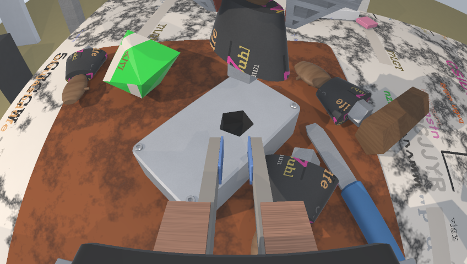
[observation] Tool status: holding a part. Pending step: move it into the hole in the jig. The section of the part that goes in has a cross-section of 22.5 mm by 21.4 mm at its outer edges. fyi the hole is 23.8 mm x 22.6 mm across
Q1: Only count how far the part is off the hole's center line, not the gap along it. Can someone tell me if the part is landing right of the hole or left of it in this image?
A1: It's landing right of it.
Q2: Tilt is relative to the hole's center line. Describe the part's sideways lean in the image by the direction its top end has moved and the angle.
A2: Right, 2°
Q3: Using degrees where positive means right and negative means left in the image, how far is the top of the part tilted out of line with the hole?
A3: 2°
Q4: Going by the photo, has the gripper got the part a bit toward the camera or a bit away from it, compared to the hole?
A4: A bit away from the camera, 7 mm.
